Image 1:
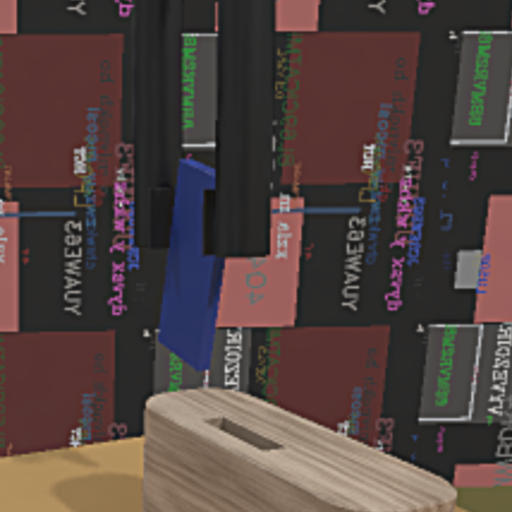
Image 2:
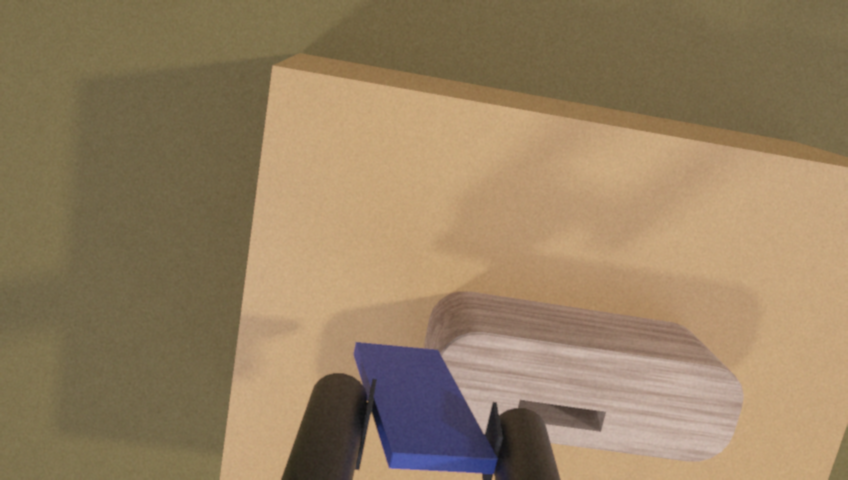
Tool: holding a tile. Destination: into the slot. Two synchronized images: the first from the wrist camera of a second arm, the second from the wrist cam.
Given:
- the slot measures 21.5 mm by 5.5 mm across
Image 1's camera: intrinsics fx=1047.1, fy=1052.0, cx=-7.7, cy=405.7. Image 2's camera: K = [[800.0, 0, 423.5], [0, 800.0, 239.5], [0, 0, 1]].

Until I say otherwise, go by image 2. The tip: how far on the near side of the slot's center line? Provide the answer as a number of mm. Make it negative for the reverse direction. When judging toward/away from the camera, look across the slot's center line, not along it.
29.7
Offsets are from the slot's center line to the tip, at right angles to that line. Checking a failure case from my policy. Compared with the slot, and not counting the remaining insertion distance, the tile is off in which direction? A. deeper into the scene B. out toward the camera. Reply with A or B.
B
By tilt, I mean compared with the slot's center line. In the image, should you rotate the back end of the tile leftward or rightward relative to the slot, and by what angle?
Leftward, 8°
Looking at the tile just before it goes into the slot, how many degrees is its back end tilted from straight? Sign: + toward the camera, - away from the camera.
-5°
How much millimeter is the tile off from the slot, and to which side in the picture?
32.8 mm to the left
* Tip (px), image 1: (182, 355)
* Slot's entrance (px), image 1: (242, 433)
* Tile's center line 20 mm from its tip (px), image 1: (193, 276)
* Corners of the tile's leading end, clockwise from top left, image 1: (157, 341), (168, 340), (209, 370), (197, 372)
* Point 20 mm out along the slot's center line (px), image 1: (248, 336)
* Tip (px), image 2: (396, 351)
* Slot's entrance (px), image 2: (560, 415)
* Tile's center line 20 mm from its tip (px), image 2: (414, 394)
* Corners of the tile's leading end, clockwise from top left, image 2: (355, 341), (437, 349), (435, 361), (353, 354)
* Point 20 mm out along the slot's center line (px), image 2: (581, 460)
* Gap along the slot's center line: 5.1 mm
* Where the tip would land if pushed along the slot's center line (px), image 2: (395, 342)
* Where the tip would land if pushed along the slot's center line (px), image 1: (181, 375)
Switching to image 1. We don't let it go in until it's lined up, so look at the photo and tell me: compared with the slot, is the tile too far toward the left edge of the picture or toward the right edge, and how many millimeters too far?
Toward the left edge, 13.8 mm
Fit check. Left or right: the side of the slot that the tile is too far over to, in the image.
Left
